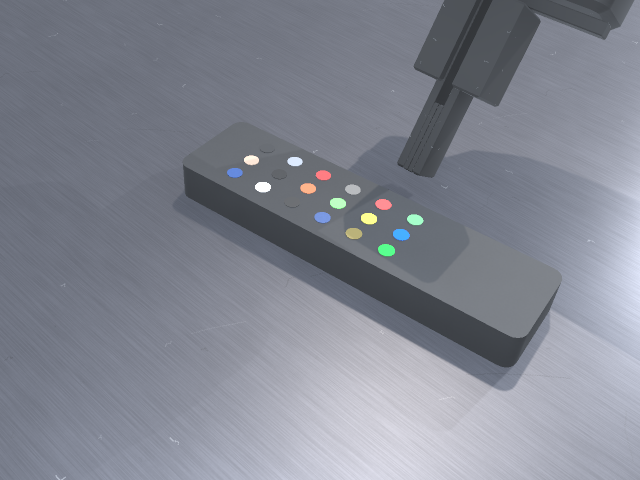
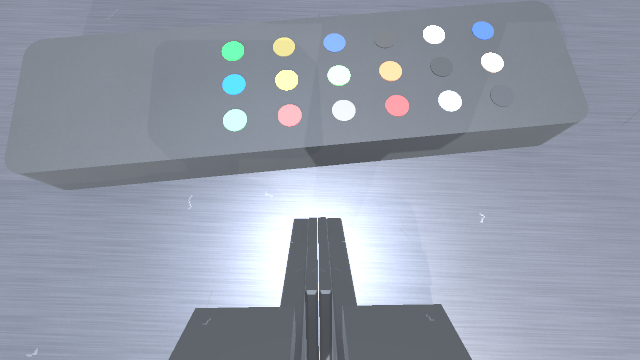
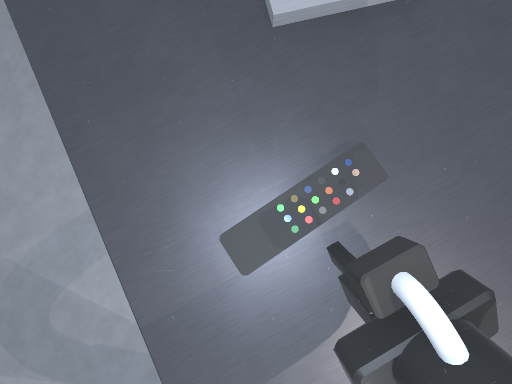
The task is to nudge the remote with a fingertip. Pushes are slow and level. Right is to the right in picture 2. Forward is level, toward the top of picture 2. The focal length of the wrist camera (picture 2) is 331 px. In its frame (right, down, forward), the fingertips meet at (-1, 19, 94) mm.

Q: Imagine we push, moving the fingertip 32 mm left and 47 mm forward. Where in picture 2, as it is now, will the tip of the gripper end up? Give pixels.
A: (220, 100)

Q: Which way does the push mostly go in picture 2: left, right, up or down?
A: up

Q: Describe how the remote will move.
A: It slides, and turns clockwise by about 20° (seen from above).
